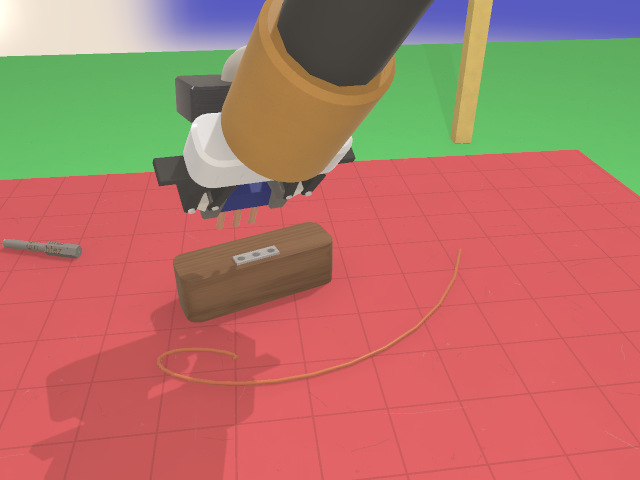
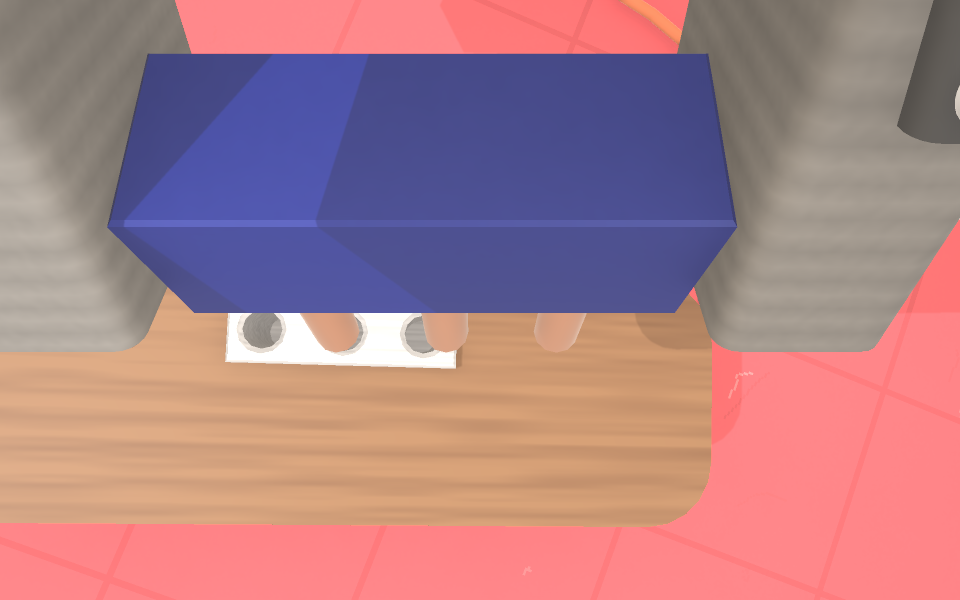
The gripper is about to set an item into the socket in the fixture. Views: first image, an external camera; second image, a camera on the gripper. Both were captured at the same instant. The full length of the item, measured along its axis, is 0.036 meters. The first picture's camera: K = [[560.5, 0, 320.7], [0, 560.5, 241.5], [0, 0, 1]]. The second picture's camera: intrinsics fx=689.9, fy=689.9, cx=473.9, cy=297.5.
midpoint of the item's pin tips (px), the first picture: (235, 224)
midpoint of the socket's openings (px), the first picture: (256, 253)
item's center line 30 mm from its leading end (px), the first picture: (241, 193)
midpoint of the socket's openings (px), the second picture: (343, 331)
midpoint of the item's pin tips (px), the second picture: (446, 331)
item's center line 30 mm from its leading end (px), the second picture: (430, 185)
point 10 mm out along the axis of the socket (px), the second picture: (337, 329)
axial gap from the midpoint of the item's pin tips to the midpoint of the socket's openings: 28.8 mm
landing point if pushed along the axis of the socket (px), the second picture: (435, 336)
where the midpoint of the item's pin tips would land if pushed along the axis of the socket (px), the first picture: (238, 258)
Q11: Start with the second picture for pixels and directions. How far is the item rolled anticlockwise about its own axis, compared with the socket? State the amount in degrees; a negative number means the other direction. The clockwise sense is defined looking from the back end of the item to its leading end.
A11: 1
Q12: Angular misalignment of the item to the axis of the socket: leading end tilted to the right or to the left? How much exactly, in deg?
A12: right, 5 degrees
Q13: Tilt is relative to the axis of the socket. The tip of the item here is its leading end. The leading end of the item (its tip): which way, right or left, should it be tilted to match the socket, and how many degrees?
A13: Left, 5°
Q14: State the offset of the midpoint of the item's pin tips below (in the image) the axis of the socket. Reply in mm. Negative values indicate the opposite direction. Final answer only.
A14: 0.7
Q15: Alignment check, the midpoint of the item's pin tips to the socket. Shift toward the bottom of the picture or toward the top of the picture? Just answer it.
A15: up
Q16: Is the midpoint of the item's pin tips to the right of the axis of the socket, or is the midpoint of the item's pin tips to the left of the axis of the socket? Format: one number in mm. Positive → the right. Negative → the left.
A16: 13.7
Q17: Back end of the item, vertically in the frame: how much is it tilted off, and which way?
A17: 19°, up
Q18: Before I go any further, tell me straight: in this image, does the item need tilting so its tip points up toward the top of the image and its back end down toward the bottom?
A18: Yes
